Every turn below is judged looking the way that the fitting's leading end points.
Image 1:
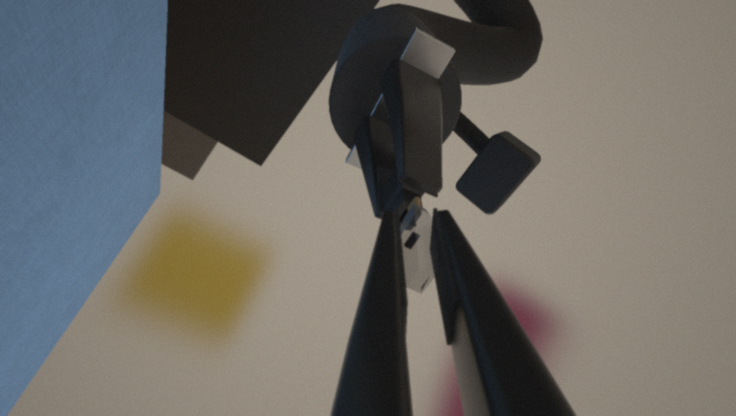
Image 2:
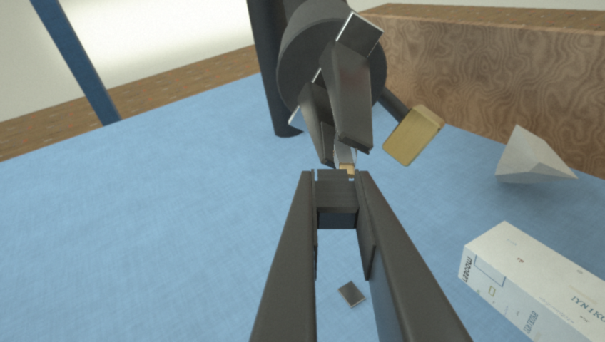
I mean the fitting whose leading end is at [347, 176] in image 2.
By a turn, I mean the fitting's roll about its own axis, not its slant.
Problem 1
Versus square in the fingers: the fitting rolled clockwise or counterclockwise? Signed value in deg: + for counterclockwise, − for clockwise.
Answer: -29
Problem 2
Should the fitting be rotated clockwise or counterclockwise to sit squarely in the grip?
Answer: Counterclockwise
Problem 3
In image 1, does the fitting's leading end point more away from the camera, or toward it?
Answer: Away
